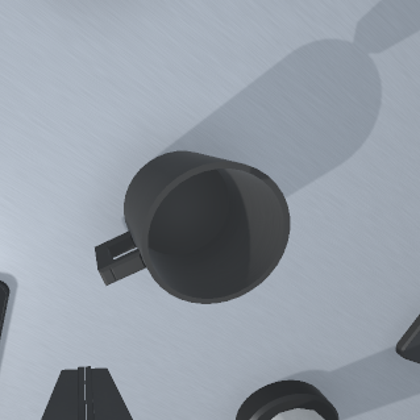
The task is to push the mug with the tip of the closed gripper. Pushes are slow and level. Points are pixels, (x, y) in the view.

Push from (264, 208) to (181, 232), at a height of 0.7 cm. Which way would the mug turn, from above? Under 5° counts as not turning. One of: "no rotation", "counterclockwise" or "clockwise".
clockwise

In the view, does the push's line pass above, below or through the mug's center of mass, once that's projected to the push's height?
Below it
